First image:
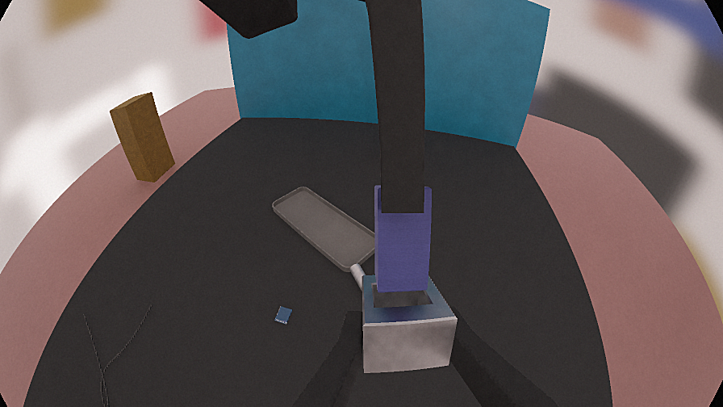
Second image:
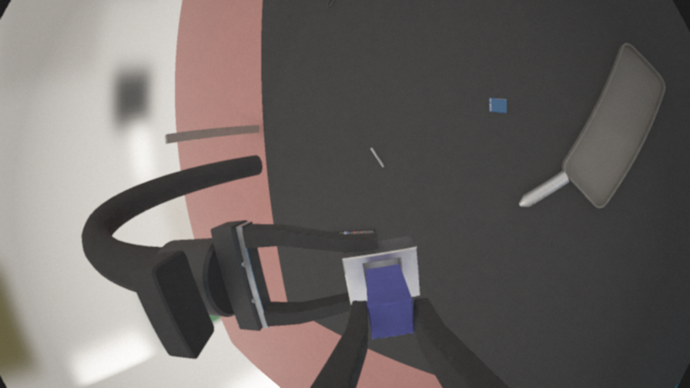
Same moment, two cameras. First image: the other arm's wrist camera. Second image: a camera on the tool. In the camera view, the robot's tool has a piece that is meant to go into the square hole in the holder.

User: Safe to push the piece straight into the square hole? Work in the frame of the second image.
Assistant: Yes. It's lined up and straight, so guide it straight in.
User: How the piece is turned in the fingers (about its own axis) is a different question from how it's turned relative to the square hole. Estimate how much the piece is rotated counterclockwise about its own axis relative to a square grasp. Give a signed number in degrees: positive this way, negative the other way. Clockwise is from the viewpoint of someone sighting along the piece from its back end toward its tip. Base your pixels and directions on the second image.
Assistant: 9
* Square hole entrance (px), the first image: (399, 292)
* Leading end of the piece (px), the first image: (399, 282)
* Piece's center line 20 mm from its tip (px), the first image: (400, 243)
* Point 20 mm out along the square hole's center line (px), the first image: (400, 255)
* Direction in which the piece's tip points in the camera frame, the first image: [0.02, 0.99, 0.13]
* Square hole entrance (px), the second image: (384, 277)
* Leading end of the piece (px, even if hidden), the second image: (384, 280)
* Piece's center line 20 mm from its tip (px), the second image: (387, 295)
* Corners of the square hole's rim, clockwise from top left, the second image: (363, 264), (400, 258), (403, 289), (368, 295)
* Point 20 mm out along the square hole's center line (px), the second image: (386, 291)
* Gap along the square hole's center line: 6.3 mm
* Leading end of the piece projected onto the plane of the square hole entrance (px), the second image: (383, 277)
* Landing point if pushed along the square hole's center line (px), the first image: (398, 293)
